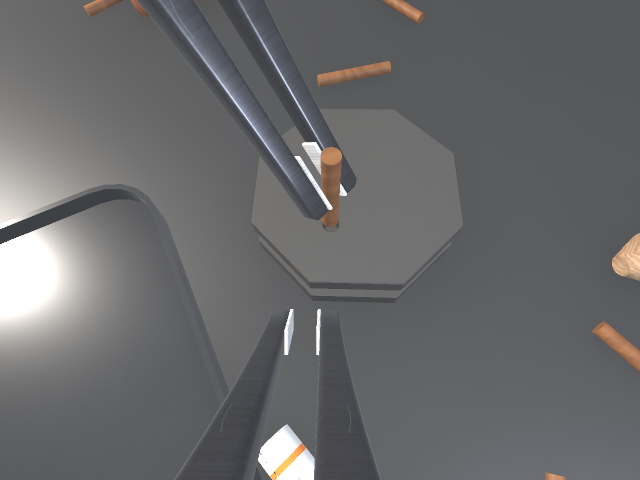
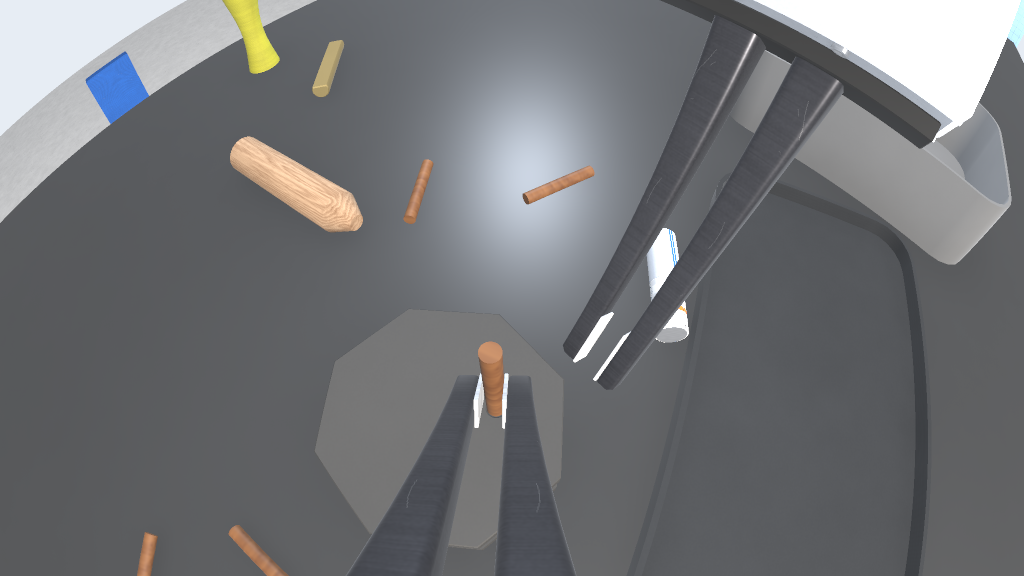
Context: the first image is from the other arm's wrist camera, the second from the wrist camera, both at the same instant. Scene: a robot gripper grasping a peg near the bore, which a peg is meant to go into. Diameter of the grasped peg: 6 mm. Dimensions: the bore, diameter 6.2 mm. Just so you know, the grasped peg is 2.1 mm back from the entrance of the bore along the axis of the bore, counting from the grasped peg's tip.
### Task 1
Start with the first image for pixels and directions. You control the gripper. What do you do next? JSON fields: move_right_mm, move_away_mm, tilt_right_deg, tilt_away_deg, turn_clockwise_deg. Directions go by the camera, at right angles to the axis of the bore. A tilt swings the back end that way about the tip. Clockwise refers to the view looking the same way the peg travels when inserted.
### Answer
{"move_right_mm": 0.5, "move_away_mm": -0.4, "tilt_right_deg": -1, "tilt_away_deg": 1, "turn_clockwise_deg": 0}
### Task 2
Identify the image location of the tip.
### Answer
(330, 219)
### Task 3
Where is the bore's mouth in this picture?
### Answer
(331, 223)
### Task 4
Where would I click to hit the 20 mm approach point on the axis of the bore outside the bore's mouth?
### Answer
(331, 196)
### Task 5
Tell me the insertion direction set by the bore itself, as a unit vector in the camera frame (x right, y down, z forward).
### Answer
[0.03, 0.42, 0.91]
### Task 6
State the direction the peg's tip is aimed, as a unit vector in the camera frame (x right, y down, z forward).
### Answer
[0.02, 0.40, 0.92]
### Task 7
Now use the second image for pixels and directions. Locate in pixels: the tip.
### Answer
(496, 407)
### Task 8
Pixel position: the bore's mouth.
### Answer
(496, 407)
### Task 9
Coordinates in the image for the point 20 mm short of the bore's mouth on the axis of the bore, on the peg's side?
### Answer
(493, 385)
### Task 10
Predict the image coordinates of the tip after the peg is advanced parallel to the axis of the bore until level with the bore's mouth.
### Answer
(496, 409)
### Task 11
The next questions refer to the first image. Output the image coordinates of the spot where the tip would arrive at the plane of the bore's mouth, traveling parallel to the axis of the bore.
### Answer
(330, 222)
